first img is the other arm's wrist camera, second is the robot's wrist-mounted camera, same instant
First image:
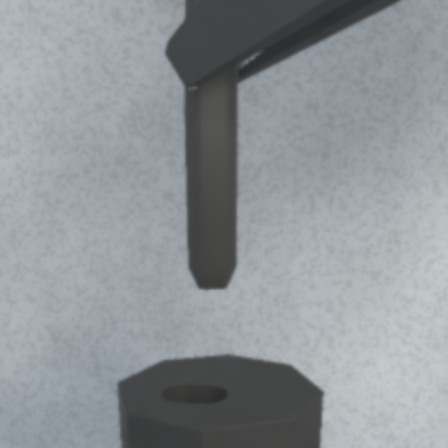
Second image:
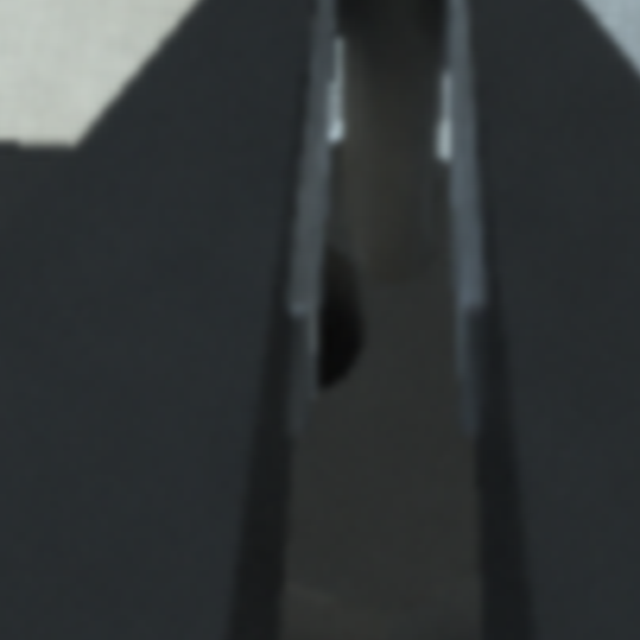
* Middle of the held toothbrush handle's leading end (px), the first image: [212, 287]
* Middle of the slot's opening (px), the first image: [194, 393]
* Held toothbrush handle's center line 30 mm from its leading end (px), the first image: [211, 110]
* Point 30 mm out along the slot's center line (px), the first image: [191, 227]
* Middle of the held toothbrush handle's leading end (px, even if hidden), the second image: [387, 249]
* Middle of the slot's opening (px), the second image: [307, 315]
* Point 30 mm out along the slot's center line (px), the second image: [297, 156]
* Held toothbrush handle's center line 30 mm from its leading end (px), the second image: [391, 59]
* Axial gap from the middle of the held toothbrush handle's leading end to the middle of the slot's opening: 18.6 mm
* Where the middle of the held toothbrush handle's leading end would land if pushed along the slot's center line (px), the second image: [386, 340]
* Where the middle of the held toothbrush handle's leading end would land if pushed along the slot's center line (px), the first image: [213, 382]
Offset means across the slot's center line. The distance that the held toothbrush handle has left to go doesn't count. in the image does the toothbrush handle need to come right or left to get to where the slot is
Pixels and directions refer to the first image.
left
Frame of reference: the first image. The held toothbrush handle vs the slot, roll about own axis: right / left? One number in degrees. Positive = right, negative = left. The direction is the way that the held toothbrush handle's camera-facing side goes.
+16.1
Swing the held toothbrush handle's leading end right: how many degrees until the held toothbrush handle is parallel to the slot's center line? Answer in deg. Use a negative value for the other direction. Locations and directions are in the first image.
0.0
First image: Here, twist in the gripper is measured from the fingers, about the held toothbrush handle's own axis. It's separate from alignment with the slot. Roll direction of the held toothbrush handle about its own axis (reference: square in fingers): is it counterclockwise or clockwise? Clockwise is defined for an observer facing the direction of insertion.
Counterclockwise
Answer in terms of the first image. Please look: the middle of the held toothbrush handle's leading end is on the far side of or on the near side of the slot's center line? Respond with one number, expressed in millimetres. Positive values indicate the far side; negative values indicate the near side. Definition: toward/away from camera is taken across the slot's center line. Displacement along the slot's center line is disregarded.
+5.9
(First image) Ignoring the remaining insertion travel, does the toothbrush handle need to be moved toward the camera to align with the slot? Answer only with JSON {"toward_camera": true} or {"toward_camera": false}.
{"toward_camera": true}
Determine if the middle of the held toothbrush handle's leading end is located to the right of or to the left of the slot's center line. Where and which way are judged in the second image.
Right
